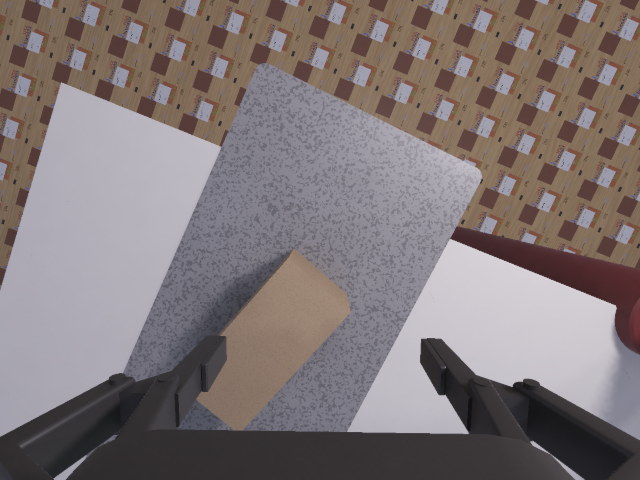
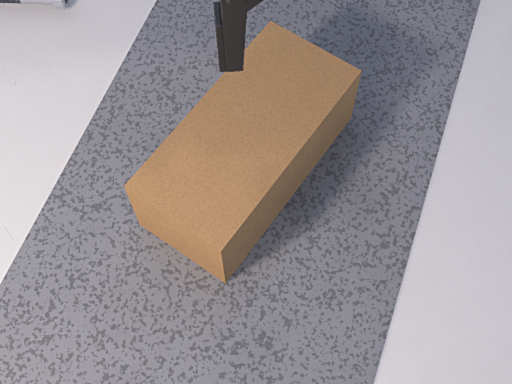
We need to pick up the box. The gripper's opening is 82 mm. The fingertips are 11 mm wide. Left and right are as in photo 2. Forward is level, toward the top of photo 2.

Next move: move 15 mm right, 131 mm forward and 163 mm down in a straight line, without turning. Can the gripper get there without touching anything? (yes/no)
yes
